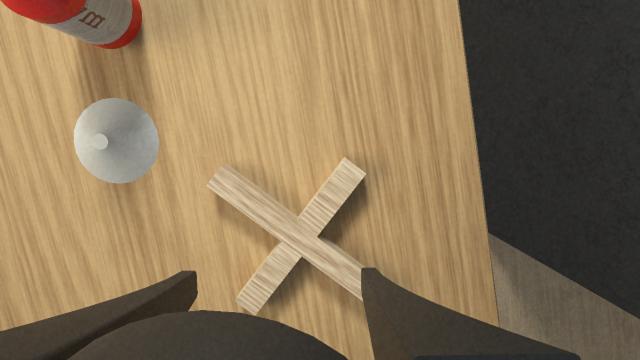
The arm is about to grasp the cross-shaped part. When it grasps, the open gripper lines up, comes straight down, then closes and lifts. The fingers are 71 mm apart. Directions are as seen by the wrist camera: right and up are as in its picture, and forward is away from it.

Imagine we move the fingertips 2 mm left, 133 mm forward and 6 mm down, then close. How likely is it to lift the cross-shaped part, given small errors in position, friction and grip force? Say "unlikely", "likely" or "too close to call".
too close to call

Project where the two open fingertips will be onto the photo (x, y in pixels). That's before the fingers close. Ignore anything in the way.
[252, 243] and [340, 241]

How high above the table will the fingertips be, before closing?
17 mm
